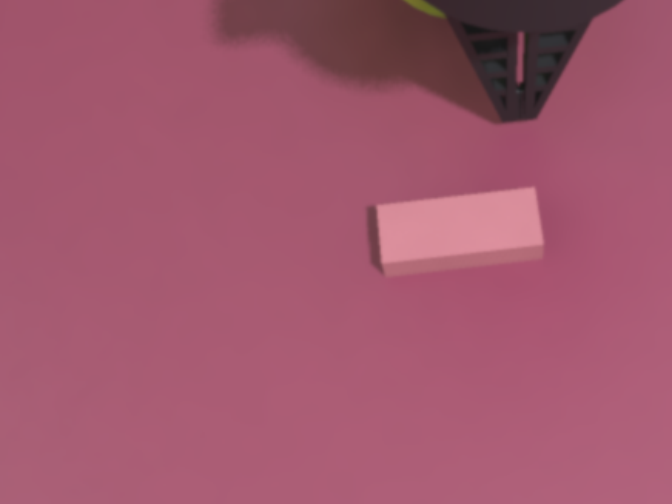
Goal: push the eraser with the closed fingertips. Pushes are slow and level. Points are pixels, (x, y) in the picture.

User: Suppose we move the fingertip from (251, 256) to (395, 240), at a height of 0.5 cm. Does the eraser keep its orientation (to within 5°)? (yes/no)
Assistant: yes
